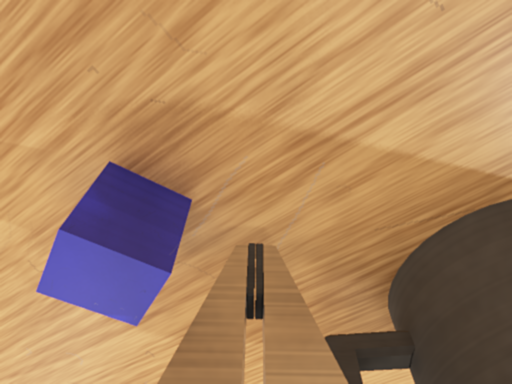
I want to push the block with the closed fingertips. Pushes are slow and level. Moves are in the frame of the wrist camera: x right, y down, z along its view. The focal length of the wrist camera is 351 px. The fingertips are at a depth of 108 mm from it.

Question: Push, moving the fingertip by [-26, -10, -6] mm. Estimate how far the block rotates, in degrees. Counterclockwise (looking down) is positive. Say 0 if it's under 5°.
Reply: 34
